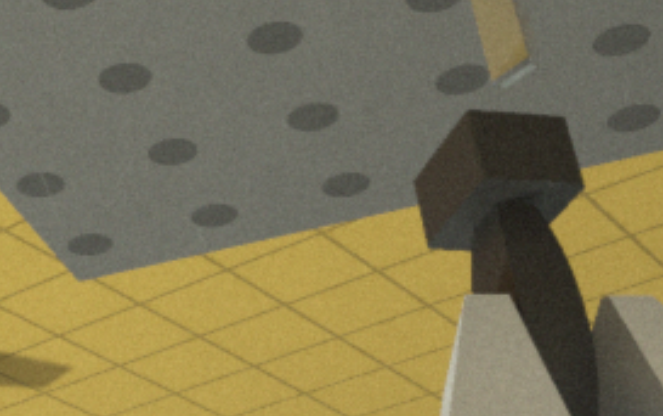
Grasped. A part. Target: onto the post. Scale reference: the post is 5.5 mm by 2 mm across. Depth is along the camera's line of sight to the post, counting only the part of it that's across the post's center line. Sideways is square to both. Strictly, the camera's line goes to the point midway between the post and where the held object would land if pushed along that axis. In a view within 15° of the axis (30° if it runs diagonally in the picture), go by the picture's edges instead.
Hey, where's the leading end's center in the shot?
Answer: (486, 149)
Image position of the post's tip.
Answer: (517, 75)
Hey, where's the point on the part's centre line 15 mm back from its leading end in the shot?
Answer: (519, 281)
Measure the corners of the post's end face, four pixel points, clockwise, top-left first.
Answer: (497, 85), (530, 62), (539, 66), (505, 88)
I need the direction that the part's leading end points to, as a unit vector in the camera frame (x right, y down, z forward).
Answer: [-0.03, -0.83, 0.56]
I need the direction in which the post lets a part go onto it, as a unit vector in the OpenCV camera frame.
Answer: [-0.03, -0.83, 0.56]
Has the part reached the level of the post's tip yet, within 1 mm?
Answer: no
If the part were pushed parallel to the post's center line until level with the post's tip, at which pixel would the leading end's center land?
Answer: (469, 80)
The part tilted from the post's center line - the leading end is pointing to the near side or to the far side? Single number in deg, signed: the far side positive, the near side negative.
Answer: 0.0
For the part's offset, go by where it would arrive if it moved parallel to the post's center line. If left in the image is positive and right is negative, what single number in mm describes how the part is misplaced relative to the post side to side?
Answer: +4.8 mm
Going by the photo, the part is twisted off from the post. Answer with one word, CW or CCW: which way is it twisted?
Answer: CCW
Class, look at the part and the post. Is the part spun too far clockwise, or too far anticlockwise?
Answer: anticlockwise
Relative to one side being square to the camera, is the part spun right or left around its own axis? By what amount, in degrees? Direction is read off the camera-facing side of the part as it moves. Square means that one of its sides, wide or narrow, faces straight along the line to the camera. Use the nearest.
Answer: 31.4° right
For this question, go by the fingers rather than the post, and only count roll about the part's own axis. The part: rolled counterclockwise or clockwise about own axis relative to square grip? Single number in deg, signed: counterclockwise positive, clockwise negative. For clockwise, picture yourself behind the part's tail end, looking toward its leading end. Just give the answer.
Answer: -9.4
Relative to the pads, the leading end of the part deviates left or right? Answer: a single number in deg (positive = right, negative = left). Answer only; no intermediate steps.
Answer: -2.1
